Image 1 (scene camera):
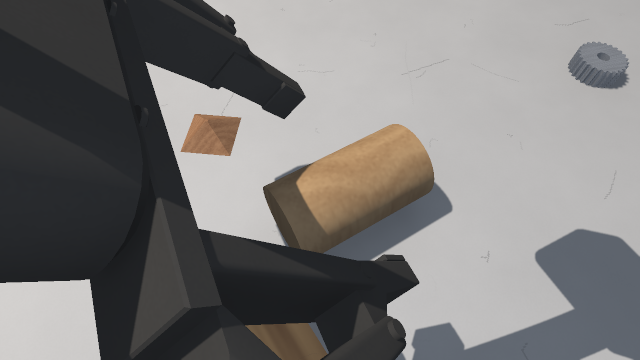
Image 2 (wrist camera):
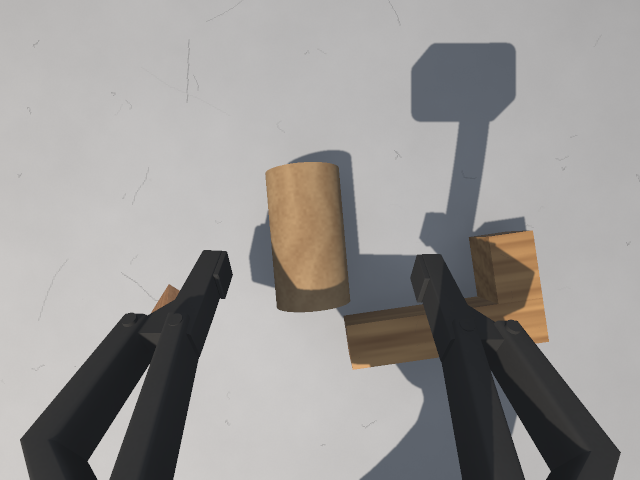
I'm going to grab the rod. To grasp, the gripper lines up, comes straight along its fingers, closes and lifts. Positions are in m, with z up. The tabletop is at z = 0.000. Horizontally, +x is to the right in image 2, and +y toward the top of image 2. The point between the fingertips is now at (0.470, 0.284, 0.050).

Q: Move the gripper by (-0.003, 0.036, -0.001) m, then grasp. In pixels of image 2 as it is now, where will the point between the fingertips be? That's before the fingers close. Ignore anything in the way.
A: (314, 183)

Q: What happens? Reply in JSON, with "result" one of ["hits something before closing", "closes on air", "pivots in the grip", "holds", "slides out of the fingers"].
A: {"result": "closes on air"}

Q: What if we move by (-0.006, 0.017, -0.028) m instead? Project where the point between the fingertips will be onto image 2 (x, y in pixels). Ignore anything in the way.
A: (309, 228)

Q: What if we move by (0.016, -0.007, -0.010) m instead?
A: (355, 278)

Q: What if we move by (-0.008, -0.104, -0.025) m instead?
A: (306, 459)

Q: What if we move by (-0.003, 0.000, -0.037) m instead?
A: (316, 259)

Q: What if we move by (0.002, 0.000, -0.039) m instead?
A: (325, 258)

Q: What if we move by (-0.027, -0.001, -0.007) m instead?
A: (263, 265)

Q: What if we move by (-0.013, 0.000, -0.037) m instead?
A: (298, 259)

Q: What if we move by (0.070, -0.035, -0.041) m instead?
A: (444, 320)
